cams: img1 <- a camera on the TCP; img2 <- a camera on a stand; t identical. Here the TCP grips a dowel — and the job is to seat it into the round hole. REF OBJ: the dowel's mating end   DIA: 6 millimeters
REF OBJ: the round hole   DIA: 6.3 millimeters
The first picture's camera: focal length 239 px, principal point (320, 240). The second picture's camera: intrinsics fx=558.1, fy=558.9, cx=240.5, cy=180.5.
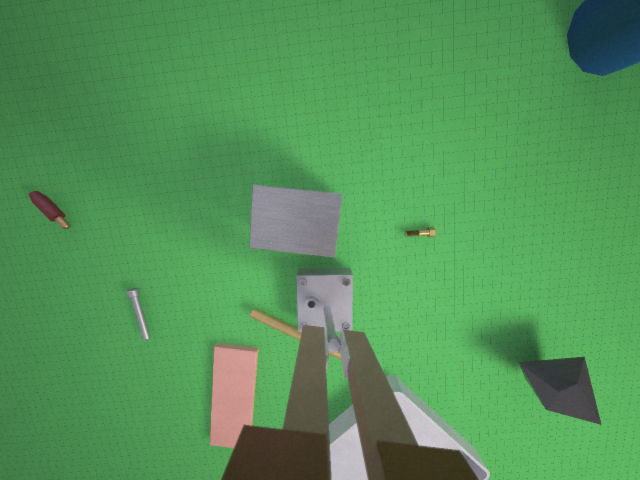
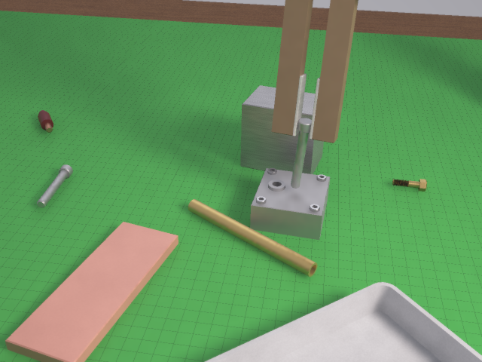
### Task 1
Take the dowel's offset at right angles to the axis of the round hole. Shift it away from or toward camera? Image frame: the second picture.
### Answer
Away

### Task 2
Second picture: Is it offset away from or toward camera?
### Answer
Toward

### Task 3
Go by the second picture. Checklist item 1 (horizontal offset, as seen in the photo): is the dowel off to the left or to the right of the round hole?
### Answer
Right

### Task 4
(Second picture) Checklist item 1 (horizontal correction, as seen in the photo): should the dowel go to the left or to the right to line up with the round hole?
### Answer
Left

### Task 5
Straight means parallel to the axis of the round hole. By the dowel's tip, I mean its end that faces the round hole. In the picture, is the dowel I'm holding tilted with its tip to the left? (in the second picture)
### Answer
Yes

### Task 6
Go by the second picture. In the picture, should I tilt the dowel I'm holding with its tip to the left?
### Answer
No

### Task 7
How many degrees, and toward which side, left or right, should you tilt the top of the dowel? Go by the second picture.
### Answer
4 degrees, left
